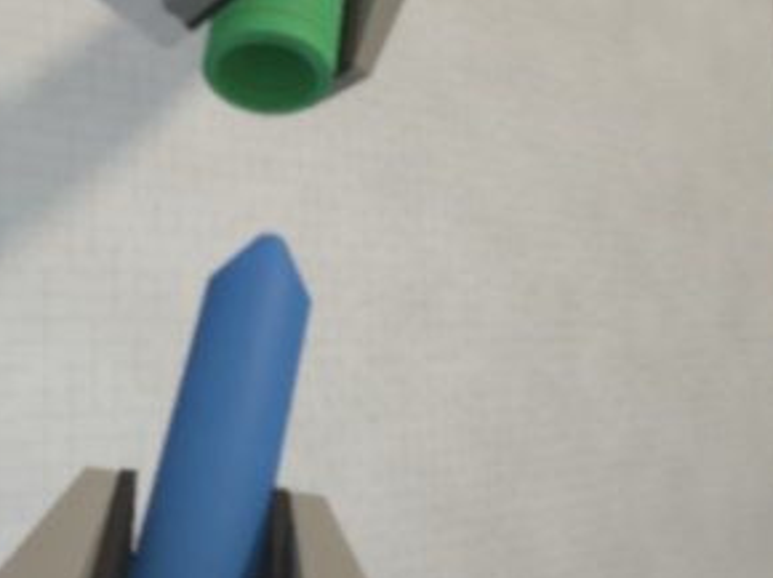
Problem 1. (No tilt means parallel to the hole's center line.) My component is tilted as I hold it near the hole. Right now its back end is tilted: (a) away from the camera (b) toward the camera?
b
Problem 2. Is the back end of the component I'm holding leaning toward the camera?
Yes.
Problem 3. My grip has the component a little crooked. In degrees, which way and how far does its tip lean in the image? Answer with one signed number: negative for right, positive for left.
-4°
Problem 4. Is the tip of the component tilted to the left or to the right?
The tip is tilted to the right.
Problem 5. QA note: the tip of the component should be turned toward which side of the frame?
Left
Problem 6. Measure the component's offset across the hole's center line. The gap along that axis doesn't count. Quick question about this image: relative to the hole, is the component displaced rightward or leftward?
It's displaced rightward.
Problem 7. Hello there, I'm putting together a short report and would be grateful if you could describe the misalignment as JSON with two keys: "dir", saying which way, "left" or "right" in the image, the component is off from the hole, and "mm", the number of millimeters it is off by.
{"dir": "right", "mm": 4.2}
